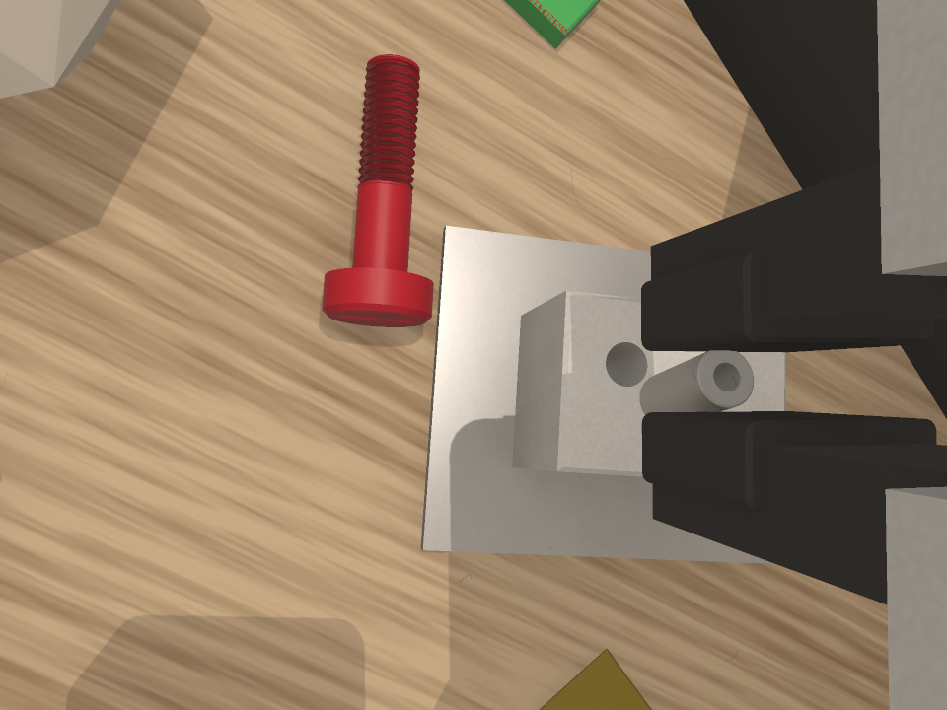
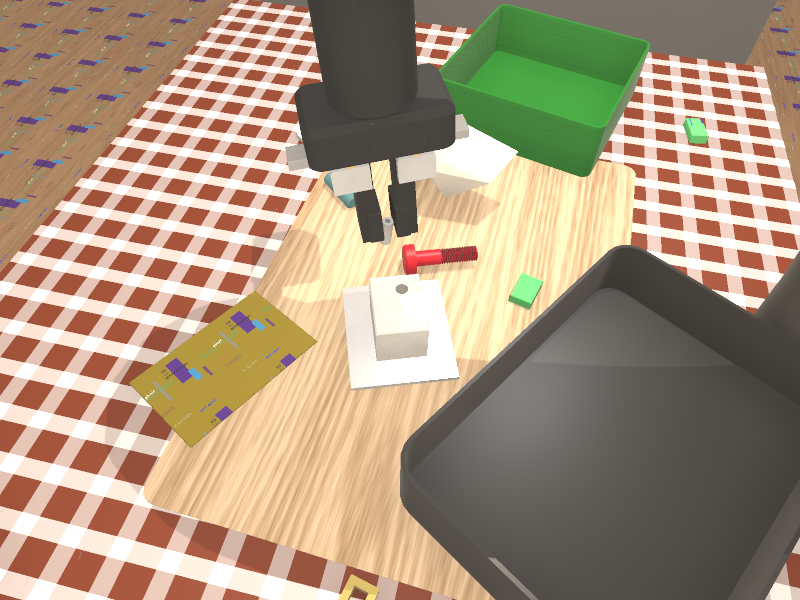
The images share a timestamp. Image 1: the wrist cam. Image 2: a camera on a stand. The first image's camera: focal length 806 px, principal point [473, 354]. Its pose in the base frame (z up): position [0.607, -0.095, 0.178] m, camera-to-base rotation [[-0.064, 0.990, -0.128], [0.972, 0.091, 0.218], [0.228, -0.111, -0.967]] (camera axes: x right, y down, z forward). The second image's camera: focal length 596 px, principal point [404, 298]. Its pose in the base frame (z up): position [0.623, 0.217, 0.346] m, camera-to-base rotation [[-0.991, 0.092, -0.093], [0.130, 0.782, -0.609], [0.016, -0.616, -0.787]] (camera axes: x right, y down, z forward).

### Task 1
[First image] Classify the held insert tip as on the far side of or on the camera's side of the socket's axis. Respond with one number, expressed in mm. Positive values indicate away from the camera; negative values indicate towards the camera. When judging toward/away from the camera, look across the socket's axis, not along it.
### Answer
-12.4
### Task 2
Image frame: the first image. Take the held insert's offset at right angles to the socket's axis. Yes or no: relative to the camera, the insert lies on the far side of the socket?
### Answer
No
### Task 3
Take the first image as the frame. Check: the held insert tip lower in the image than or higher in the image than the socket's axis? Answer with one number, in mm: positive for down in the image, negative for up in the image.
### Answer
6.9
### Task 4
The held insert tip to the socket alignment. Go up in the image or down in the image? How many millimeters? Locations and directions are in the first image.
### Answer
6.9 mm up
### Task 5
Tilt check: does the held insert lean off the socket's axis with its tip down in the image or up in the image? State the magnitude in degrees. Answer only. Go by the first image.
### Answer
6° down
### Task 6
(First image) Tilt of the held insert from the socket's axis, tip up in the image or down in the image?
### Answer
down
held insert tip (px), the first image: [664, 400]
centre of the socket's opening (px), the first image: [626, 364]
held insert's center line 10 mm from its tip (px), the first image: [698, 387]
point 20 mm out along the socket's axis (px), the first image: [675, 352]
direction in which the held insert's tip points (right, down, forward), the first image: [-0.22, 0.22, 0.95]
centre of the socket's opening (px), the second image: [401, 288]
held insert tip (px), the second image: [385, 240]
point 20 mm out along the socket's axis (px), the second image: [402, 269]
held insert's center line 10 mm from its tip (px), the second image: [386, 229]
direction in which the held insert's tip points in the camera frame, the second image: [-0.12, 0.63, 0.76]
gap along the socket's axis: 37.2 mm
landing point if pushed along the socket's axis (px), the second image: [385, 278]
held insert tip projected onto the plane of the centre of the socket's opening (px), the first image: [573, 411]
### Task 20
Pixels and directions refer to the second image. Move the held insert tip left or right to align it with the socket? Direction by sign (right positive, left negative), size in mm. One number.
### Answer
11.0
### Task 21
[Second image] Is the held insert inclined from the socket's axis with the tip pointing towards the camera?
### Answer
yes
